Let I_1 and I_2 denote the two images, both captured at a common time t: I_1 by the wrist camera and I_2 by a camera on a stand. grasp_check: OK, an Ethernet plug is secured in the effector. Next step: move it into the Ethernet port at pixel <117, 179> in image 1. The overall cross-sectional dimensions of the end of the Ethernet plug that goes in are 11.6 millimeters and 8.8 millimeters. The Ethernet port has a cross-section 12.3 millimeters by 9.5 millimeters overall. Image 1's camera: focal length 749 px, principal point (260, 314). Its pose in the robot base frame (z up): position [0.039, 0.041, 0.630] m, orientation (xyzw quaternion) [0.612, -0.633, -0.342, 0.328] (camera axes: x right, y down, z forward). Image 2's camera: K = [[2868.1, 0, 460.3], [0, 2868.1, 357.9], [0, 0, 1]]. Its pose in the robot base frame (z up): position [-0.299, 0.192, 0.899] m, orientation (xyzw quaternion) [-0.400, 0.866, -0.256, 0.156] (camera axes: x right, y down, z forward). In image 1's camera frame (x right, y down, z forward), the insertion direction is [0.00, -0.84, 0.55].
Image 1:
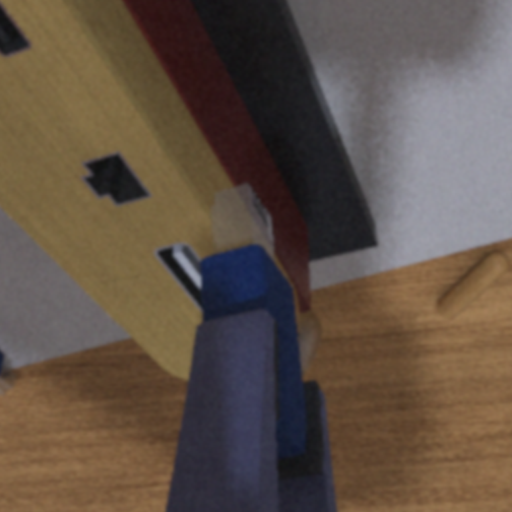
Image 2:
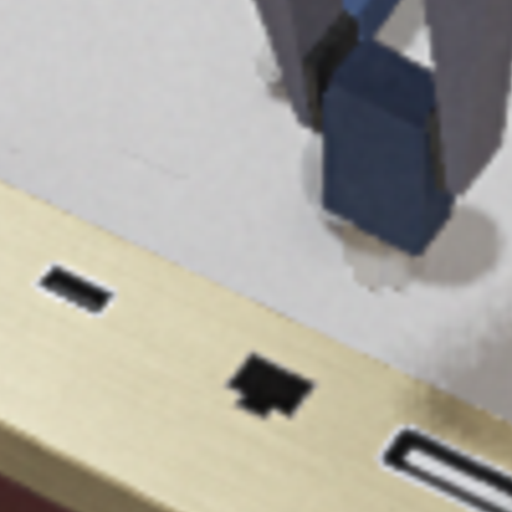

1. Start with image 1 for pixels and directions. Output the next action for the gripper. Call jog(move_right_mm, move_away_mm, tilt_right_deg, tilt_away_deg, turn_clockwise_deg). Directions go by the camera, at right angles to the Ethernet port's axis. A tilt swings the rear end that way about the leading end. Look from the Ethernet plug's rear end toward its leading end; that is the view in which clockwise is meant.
jog(-24.0, 5.7, -5, -5, 0)
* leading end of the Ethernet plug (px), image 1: (243, 204)
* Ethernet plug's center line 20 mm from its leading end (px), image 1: (249, 297)
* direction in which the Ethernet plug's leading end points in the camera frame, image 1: [-0.07, -0.88, 0.46]
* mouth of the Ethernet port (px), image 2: (271, 384)
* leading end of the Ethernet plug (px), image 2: (384, 265)
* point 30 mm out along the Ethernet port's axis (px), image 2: (247, 271)
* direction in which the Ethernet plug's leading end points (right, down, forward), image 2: [-0.05, 0.54, 0.84]
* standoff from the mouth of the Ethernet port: 8.1 mm
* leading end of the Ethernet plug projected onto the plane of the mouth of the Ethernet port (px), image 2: (388, 295)
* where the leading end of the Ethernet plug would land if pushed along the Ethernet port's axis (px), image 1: (243, 172)
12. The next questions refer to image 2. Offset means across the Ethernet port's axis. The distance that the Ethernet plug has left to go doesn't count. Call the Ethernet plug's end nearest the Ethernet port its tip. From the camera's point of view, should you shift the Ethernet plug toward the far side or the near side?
The near side
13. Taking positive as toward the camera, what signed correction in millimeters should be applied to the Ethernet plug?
+13.3 mm
